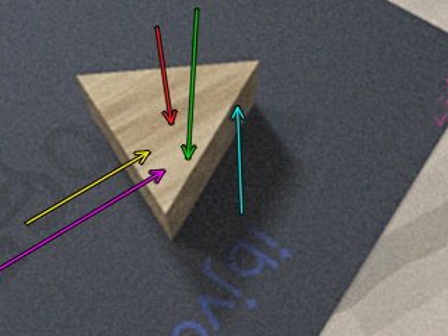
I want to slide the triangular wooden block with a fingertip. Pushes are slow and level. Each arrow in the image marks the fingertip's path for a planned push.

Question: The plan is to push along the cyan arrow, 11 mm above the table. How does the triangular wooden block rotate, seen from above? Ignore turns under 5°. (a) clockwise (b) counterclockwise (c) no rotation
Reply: b
